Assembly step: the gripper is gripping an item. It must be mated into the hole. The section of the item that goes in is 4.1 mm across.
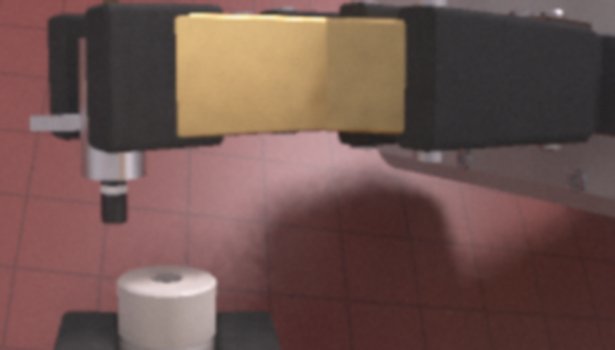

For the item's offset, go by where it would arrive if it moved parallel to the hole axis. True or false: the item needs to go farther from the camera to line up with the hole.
False
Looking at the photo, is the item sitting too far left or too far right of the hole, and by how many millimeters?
Too far left, 7.8 mm
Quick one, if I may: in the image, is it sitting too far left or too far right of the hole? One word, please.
left
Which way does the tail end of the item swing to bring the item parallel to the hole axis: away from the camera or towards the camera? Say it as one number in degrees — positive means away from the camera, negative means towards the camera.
0
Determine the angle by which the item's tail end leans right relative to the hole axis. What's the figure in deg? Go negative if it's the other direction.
0
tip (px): (114, 221)
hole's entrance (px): (166, 278)
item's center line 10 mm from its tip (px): (113, 157)
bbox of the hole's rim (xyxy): [151, 273, 182, 283]
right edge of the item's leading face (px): (127, 221)
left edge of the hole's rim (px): (151, 278)
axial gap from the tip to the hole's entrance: 7.0 mm
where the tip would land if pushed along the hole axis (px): (115, 265)
